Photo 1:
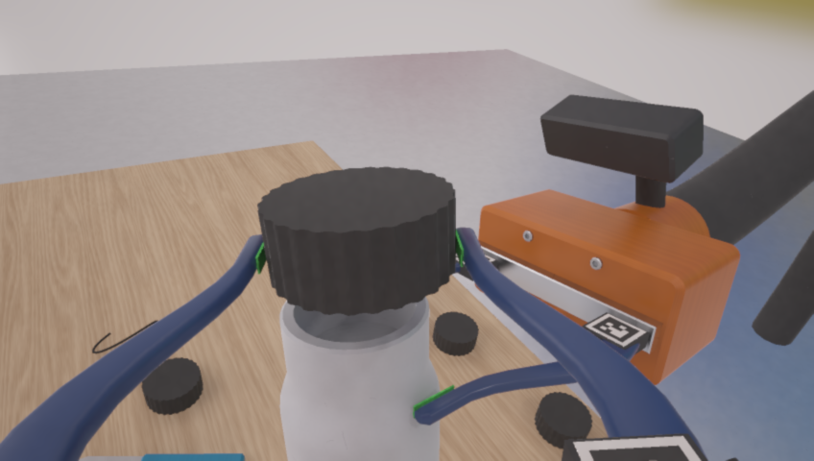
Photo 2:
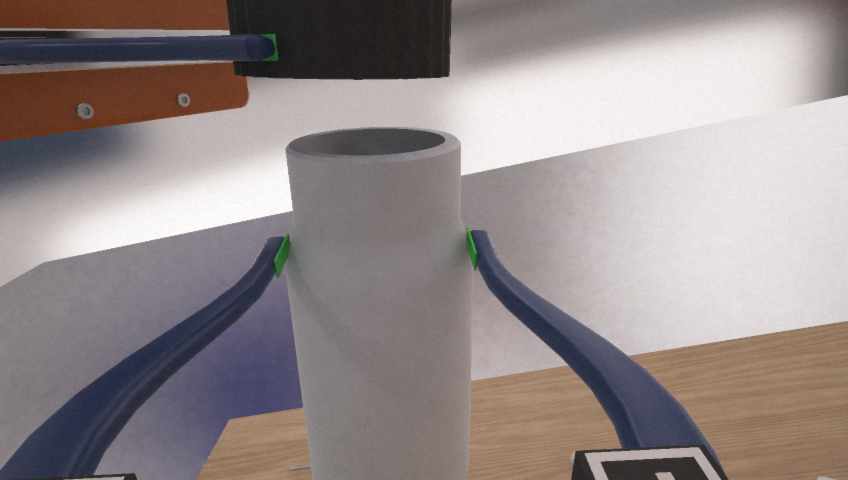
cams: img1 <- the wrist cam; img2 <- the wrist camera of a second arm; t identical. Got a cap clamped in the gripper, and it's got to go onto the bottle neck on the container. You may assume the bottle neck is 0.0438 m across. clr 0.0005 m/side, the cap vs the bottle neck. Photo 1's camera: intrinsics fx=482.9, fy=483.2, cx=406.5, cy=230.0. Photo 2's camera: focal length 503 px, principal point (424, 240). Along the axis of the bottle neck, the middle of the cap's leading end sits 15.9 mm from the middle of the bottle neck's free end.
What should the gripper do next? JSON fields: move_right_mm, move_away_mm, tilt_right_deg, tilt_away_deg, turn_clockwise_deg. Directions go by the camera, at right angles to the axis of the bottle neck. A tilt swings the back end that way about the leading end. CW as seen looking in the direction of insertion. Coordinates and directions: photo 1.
{"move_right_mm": -3.3, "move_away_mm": 5.1, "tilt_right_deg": 2, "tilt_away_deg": -1, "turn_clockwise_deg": 0}
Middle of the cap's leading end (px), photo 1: (364, 264)
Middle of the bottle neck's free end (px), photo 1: (355, 305)
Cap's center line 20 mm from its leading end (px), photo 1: (357, 195)
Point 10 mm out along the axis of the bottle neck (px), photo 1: (353, 275)
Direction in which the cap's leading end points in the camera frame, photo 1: [0.05, 0.92, 0.39]
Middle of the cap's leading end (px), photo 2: (345, 74)
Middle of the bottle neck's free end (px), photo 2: (374, 140)
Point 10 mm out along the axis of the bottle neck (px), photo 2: (372, 99)
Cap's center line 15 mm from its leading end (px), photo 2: (342, 5)
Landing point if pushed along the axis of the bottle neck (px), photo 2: (349, 141)
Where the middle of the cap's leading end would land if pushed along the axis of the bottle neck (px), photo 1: (367, 313)
